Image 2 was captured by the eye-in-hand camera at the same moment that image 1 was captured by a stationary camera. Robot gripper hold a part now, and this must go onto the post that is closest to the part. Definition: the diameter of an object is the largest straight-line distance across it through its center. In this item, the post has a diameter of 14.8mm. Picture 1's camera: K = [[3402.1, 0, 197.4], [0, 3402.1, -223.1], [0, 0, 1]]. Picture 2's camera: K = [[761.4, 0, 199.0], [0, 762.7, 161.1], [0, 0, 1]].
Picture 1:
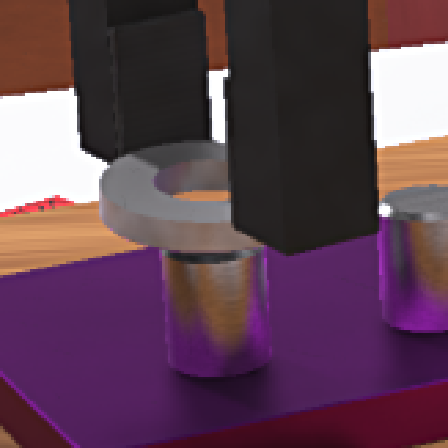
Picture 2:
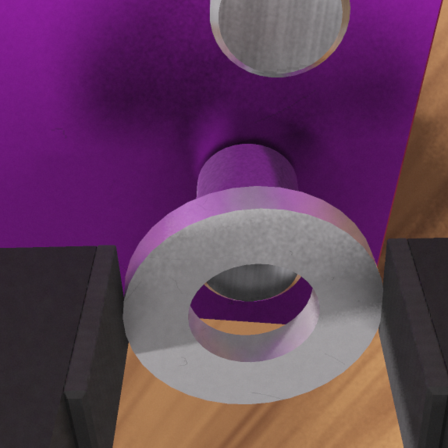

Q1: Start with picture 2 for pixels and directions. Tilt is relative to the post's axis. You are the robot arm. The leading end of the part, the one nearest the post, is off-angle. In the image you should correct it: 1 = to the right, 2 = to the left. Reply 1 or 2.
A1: 1
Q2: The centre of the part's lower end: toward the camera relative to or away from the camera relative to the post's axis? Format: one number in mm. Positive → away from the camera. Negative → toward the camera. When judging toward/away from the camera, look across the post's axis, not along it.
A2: 0
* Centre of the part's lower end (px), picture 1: (208, 211)
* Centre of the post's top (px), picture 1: (212, 240)
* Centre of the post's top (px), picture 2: (249, 264)
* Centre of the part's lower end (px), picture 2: (250, 288)
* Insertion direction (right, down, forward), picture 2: [0.04, -0.54, 0.84]
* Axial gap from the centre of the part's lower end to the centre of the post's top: 4 mm
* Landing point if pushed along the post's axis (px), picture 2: (249, 265)
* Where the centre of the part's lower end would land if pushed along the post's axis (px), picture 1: (210, 240)
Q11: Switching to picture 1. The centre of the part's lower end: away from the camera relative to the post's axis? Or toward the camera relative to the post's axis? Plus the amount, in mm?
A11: 0 mm
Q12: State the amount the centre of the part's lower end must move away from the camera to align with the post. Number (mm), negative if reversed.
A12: 0
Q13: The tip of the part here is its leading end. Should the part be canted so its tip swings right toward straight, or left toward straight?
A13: Right
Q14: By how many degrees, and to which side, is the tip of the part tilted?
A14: 2.8° to the left
